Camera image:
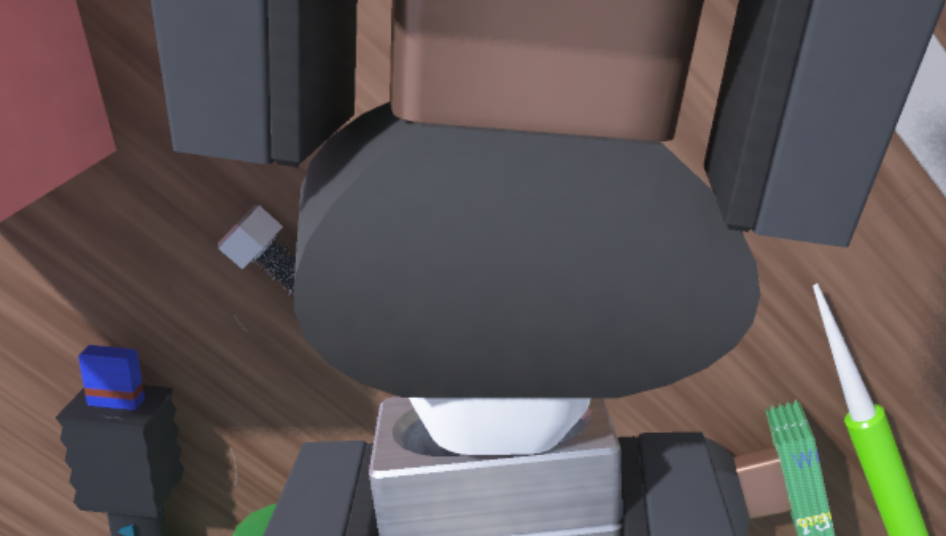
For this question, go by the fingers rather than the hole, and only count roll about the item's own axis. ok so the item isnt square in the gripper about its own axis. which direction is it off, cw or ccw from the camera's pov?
ccw
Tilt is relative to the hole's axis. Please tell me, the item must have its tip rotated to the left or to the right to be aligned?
To the right.
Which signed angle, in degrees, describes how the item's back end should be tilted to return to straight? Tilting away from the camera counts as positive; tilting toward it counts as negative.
+6°
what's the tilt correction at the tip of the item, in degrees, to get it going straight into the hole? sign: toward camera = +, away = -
+6°
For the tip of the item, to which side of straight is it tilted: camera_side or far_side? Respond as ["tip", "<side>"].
["tip", "far_side"]
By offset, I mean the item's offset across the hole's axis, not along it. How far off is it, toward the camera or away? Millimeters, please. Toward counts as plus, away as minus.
+4.7 mm
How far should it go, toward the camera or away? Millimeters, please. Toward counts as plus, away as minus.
-4.7 mm
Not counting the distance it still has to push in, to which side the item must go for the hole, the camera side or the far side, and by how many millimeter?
To the far side, 4.7 mm.
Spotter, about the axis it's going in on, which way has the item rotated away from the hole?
Counterclockwise
